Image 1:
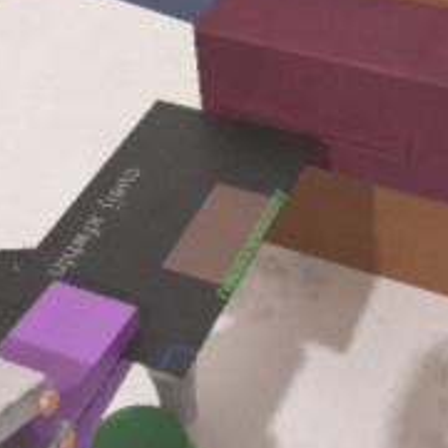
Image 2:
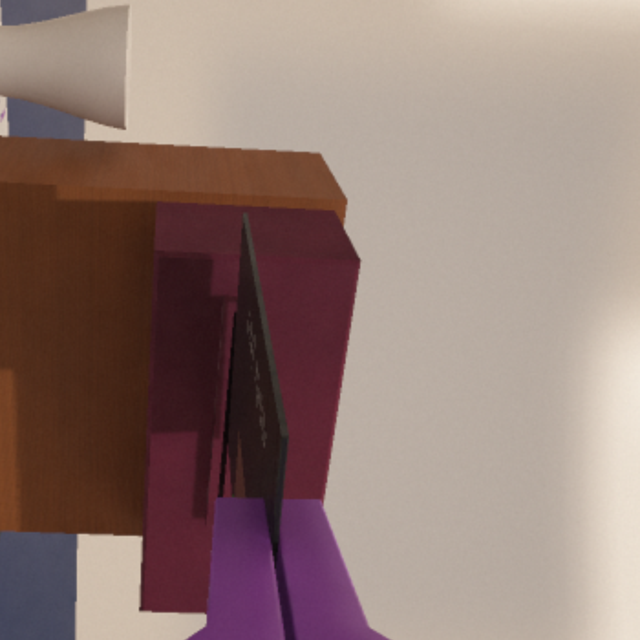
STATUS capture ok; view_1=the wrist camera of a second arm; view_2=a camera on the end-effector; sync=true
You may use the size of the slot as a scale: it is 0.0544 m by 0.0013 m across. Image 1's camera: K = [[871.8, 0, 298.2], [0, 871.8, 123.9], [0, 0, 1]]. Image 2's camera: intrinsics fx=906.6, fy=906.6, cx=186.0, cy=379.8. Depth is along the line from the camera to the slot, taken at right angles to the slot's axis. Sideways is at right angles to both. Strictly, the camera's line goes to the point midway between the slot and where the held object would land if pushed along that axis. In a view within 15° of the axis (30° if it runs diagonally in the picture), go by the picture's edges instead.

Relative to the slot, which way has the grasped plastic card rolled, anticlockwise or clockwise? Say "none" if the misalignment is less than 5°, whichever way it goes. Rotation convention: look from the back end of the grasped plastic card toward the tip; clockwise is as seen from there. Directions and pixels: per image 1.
none
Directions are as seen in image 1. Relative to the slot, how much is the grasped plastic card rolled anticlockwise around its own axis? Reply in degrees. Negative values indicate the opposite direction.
1
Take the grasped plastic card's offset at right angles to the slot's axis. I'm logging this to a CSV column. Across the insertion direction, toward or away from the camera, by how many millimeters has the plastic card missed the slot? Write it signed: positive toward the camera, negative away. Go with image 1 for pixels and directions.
-9.8
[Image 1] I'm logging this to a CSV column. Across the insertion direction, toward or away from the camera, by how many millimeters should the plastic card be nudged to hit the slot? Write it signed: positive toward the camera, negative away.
9.8
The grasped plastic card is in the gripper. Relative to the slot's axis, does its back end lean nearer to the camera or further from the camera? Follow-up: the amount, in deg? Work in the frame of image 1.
further, 1°
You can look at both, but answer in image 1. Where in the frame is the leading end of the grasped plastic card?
(236, 118)
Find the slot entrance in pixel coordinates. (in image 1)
(309, 131)
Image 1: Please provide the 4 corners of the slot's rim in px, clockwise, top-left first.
(229, 110), (394, 151), (394, 155), (229, 113)
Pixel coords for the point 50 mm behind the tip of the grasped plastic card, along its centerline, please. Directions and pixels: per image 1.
(155, 234)
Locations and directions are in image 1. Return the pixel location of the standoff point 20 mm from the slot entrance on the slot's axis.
(283, 175)
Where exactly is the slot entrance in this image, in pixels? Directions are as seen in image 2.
(227, 421)
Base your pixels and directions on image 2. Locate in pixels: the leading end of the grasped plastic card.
(236, 335)
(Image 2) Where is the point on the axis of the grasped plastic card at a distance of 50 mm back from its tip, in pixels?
(251, 463)
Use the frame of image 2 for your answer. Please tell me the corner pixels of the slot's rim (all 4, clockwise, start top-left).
(233, 316), (239, 316), (221, 515), (216, 515)
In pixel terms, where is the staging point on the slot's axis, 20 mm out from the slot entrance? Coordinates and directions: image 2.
(232, 470)
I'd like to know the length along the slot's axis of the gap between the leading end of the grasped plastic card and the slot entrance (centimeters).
0.24 cm
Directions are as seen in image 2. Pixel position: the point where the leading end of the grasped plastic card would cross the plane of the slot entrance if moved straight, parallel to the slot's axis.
(236, 331)
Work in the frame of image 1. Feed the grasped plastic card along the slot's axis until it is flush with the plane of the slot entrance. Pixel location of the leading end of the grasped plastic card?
(239, 113)
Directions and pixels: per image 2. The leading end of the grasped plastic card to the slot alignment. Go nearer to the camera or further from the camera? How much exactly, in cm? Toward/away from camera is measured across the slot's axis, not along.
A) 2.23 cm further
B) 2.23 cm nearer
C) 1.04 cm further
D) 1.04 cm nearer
A
